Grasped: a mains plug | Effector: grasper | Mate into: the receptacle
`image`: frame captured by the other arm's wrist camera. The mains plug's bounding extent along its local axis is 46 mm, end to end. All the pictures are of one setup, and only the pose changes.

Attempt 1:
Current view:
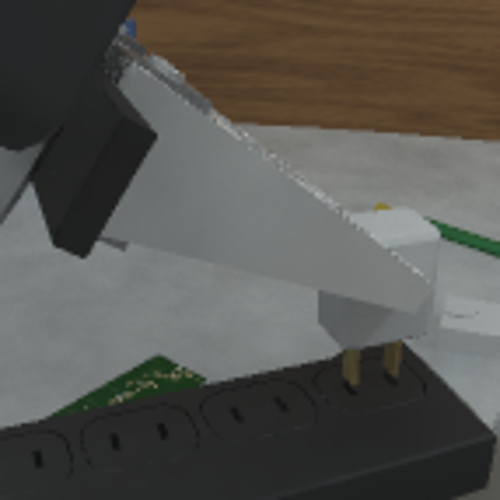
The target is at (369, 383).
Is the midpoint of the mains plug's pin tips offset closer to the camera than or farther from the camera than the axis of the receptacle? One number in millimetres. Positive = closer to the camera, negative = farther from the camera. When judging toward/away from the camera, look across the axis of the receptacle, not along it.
0.0

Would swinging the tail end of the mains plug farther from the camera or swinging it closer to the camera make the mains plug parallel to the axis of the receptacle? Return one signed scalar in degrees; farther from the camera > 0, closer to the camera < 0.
0

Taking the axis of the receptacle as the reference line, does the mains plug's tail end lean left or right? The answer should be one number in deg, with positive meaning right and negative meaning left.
0

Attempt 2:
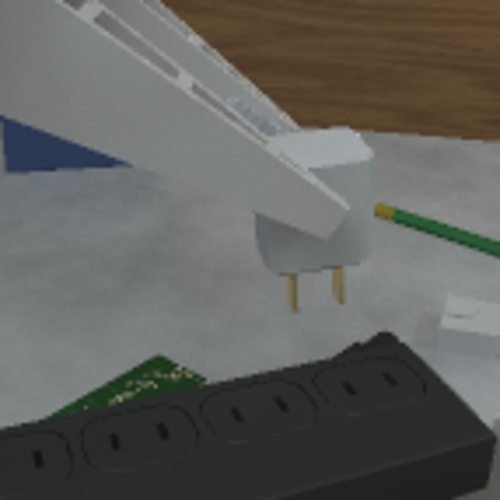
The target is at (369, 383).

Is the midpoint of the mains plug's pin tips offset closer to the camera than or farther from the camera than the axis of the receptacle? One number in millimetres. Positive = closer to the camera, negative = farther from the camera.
-1.6

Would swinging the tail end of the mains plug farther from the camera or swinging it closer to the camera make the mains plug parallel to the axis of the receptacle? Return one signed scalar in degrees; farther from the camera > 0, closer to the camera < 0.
5

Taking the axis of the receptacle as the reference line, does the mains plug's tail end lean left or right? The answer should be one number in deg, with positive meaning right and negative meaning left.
-3

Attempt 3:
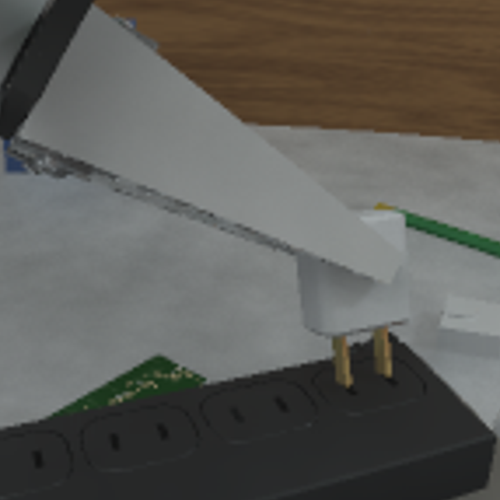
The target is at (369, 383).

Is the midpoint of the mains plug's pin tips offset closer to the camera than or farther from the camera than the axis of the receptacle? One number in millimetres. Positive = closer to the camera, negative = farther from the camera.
0.2

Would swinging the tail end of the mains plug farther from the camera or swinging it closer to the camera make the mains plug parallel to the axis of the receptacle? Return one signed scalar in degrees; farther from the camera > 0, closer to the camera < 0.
-17

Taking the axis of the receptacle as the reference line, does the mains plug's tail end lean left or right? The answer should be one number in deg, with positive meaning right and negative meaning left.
-10

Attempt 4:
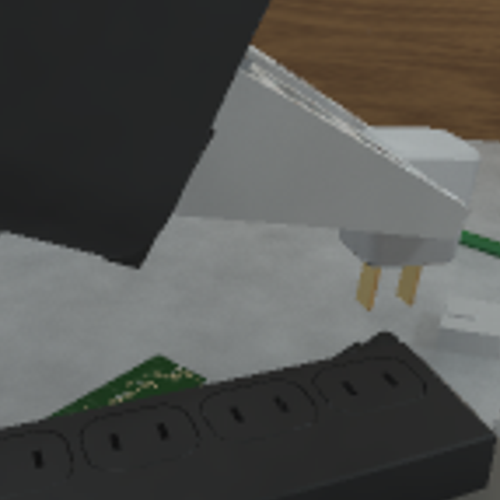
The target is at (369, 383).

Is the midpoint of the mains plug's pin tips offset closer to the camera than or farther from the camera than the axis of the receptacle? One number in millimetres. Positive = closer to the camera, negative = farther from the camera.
0.6

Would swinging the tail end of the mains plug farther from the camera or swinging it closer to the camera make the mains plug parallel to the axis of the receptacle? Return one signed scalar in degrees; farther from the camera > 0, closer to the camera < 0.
-1

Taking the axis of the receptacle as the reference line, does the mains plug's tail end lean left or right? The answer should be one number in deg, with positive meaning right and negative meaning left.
7

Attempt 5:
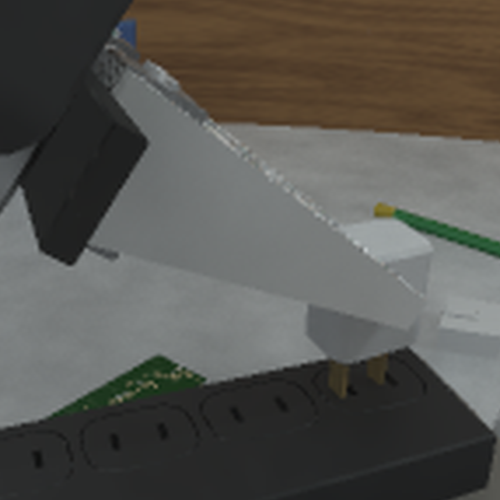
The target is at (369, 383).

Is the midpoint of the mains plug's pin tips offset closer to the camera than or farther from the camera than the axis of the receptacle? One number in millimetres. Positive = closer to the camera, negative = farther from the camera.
2.1

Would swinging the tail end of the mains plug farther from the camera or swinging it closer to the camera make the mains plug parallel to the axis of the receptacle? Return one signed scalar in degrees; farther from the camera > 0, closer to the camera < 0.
2

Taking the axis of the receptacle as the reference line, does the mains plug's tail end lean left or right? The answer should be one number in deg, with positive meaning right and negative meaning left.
3

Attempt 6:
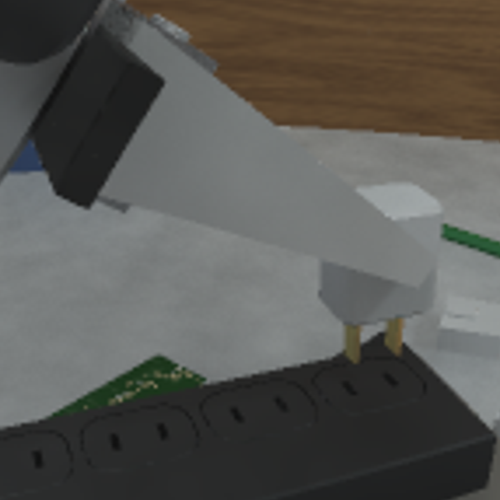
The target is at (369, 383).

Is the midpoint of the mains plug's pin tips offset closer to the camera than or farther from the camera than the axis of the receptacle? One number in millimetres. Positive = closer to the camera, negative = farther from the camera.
0.0

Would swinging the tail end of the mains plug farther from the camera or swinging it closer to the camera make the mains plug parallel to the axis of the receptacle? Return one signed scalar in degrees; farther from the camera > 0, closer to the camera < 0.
0

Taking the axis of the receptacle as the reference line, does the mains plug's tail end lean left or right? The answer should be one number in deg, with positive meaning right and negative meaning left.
0

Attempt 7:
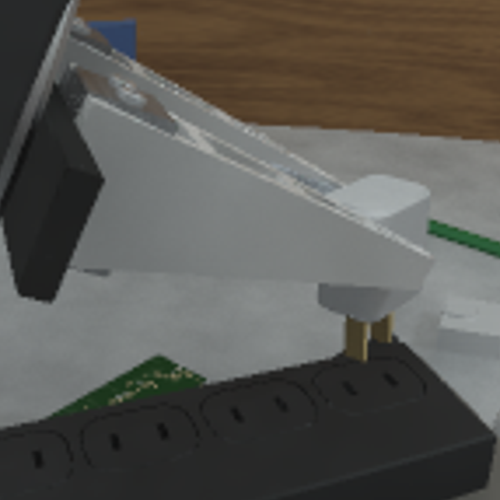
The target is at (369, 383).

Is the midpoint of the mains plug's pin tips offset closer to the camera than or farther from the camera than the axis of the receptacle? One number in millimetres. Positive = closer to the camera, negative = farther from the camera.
-1.8

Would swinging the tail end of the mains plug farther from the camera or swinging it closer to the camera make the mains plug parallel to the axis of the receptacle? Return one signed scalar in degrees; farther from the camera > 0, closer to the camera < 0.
-2

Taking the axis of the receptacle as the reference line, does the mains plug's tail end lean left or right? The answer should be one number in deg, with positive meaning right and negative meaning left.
-1

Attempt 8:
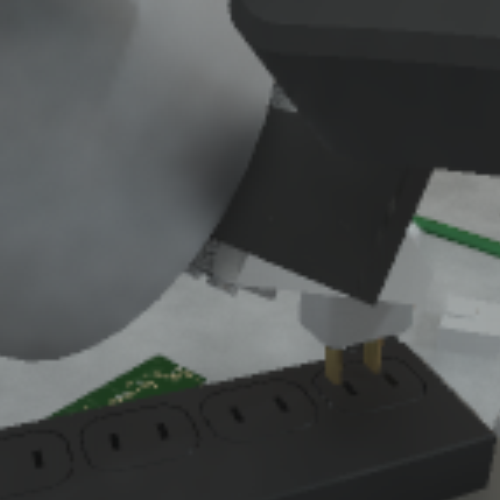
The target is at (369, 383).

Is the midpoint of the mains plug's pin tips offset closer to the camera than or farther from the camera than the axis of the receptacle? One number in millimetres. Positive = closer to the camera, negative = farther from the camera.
-1.0

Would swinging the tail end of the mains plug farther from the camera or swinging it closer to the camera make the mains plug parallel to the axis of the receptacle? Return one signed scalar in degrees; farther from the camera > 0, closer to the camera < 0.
0

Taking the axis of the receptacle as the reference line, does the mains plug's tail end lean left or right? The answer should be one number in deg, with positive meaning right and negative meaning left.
0
